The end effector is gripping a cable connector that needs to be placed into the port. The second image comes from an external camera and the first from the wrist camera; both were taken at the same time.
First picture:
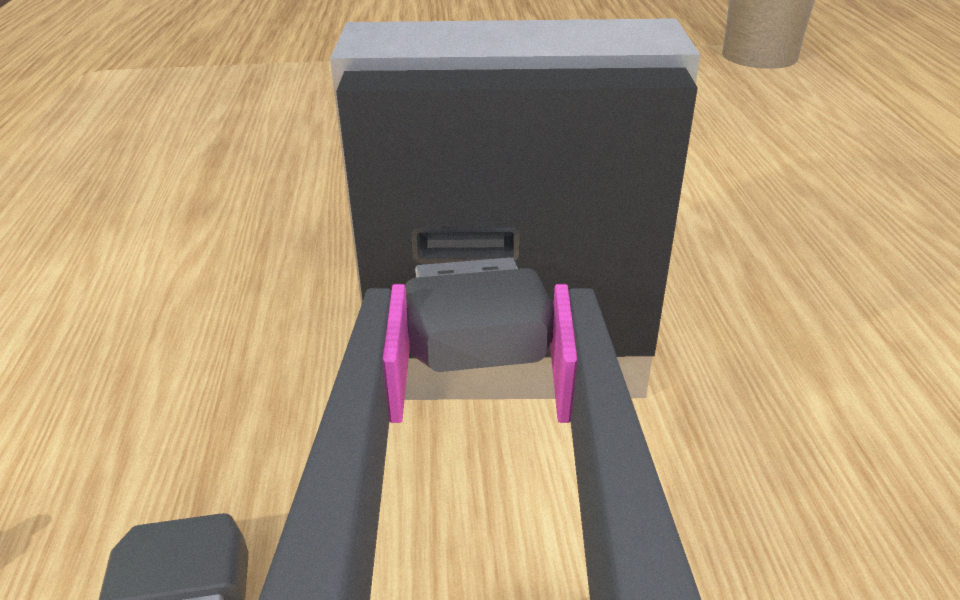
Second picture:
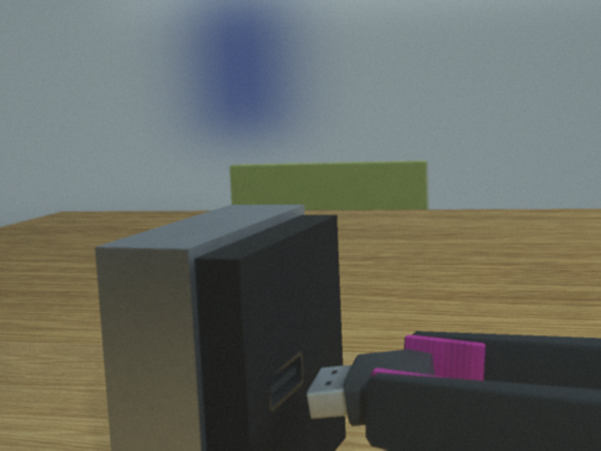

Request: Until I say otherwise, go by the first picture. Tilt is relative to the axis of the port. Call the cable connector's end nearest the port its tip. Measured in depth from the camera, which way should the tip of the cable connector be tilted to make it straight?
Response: Toward the camera
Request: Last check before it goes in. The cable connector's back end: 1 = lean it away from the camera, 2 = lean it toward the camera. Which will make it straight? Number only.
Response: 1
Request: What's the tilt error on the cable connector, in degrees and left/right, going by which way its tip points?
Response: 9° left
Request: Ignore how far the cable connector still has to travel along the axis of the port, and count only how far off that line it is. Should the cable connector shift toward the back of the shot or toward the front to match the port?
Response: Toward the front
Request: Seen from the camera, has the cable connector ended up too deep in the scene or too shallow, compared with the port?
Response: Too deep
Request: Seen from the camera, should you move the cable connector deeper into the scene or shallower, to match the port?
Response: Shallower
